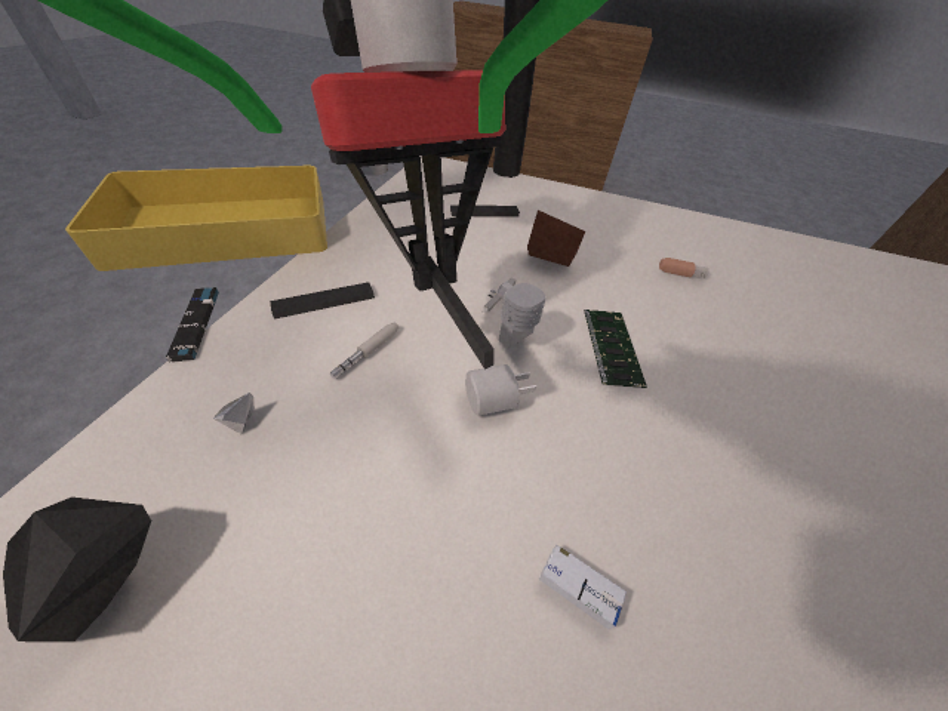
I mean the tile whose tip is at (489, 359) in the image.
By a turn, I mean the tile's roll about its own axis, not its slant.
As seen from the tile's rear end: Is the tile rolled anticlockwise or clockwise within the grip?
Clockwise
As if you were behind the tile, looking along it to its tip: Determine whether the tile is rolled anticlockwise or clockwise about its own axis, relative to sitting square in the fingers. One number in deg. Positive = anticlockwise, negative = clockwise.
-11
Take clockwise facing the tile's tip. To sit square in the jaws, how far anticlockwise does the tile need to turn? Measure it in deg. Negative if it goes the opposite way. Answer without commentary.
-11
